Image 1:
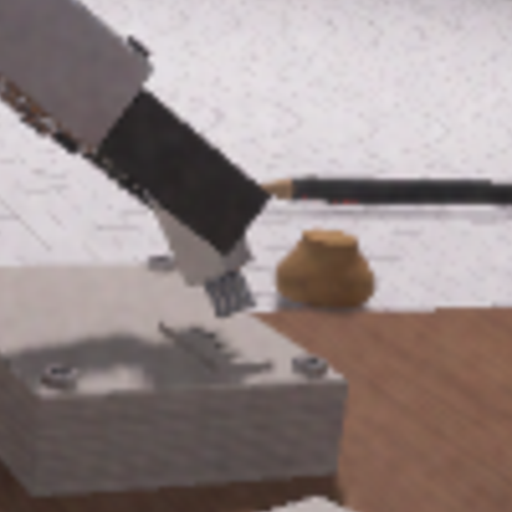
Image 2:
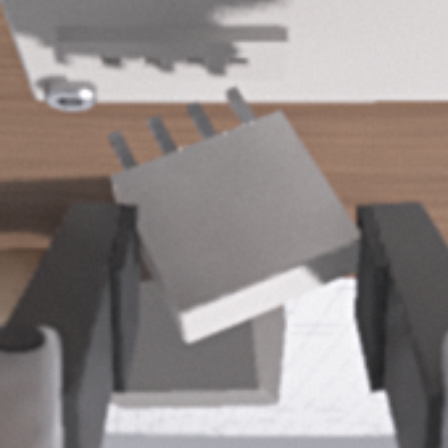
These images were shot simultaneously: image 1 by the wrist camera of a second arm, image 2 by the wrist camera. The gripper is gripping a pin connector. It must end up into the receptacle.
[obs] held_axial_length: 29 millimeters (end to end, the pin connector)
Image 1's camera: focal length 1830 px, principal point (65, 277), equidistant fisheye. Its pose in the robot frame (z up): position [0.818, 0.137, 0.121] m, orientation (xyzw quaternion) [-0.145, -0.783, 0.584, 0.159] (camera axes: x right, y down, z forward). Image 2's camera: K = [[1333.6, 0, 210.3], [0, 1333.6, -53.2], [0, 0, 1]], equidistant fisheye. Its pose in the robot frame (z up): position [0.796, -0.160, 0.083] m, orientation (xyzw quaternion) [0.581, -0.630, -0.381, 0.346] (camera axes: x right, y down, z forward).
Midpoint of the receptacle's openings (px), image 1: (215, 340)
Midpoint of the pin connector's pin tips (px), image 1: (237, 313)
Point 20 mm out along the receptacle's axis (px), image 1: (226, 236)
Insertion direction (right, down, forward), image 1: [-0.08, 0.96, 0.27]
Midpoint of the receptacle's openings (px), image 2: (173, 62)
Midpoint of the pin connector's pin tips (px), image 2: (173, 113)
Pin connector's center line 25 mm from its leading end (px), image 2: (260, 266)
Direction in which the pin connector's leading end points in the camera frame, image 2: [-0.39, -0.58, 0.71]
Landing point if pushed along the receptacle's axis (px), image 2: (174, 74)
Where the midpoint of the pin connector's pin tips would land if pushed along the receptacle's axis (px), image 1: (234, 339)
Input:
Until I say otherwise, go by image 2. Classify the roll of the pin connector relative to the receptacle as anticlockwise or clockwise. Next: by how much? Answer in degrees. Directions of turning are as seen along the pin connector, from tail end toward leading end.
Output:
0.0°
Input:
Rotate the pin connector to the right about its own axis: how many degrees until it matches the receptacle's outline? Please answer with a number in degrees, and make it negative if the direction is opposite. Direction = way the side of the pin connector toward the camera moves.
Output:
0.0
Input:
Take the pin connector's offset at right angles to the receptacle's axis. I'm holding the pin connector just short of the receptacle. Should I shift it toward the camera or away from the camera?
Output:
I should shift it toward the camera.
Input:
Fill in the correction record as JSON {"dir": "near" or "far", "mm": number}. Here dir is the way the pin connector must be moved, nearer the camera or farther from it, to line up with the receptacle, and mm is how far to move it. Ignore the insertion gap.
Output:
{"dir": "near", "mm": 3.9}
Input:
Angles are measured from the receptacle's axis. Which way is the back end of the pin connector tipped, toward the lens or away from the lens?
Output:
Toward the lens
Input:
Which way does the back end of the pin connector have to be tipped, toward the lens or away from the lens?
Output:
Away from the lens
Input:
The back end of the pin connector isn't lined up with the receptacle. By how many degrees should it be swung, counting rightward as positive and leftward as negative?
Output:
-22.9°
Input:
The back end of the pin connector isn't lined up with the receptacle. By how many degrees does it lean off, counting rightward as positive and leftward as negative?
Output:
+22.9°
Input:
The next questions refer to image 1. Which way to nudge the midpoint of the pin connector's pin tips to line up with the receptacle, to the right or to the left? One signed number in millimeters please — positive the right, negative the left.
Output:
-3.5
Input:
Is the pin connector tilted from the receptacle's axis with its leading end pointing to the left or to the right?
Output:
Right
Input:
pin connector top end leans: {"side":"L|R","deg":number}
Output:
{"side":"L","deg":29.8}
